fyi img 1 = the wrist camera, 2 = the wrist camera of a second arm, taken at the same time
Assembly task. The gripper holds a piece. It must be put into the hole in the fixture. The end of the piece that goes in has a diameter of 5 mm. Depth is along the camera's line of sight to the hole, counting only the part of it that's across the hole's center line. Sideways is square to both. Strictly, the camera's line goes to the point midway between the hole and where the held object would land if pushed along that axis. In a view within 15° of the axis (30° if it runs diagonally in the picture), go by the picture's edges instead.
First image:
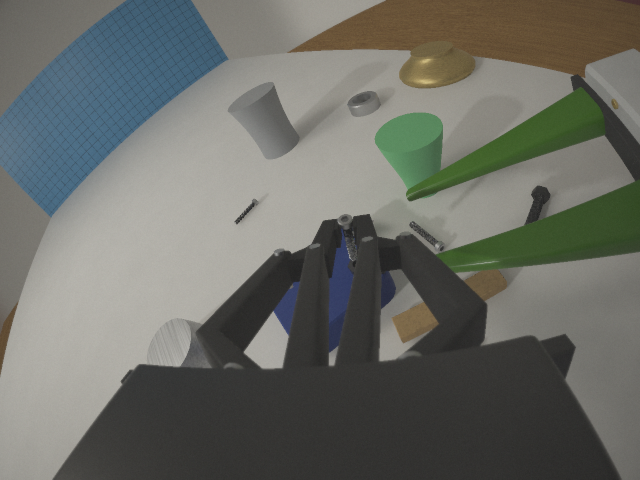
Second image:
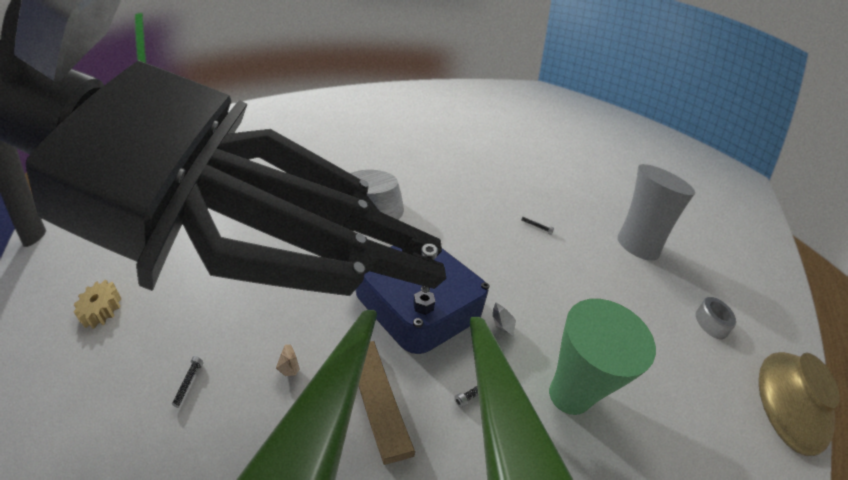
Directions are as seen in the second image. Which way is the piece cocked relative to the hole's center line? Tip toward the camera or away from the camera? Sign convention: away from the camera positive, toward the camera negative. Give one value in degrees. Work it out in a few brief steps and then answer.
Tip at [425, 289]
30 mm back along its center line: [429, 254]
If it were straight, that would be at [431, 245]
The difference has a component of 8.0 px toward the camera
At about 1.2 px/mm, that's 8.0 / 1.2 = 6.7 mm
Its tail end leans asin(6.7 / 30) = 13° that way, so its tip points away from the camera
=> 13
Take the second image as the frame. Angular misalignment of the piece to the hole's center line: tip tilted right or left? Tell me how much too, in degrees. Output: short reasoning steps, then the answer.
Tip at [425, 289]
30 mm back along its center line: [429, 254]
If it were straight, that would be at [431, 245]
The difference has a component of 0.8 px left
At about 2.04 px/mm, that's 0.8 / 2.04 = 0.4 mm
Its tail end leans asin(0.4 / 30) = 1° that way, so its tip points right
=> 1 degree right
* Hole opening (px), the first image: [357, 263]
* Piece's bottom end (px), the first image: [353, 257]
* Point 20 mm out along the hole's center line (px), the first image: [344, 243]
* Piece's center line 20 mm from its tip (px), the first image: [348, 236]
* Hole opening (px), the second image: [424, 297]
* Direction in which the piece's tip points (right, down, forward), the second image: [-0.05, 0.67, 0.74]
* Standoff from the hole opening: 6.6 mm
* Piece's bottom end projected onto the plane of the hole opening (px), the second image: [424, 298]
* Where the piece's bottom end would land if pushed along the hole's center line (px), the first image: [357, 263]
